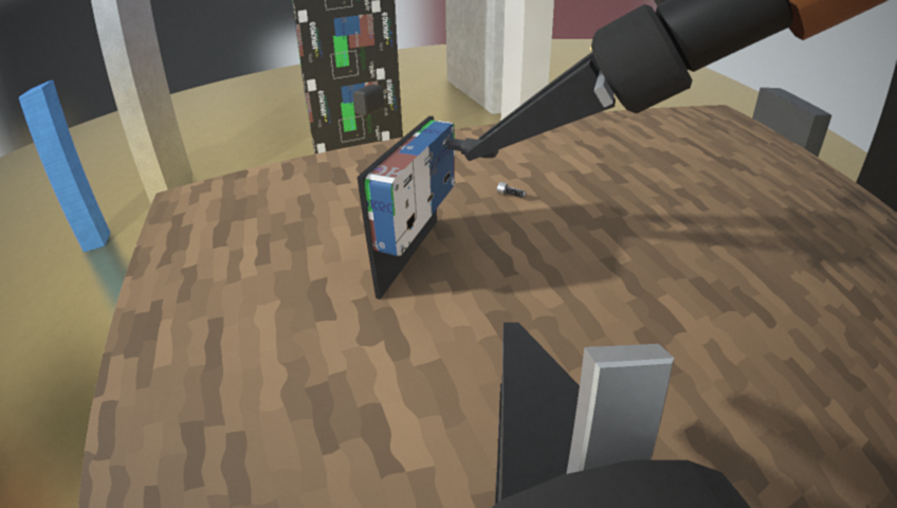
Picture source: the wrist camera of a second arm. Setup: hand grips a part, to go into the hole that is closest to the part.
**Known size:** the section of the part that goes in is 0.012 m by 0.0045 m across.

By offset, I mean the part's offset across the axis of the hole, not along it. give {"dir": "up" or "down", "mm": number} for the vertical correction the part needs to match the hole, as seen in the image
{"dir": "up", "mm": 1.6}

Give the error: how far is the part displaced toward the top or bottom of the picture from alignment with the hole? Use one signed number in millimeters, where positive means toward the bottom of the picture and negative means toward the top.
+1.6 mm
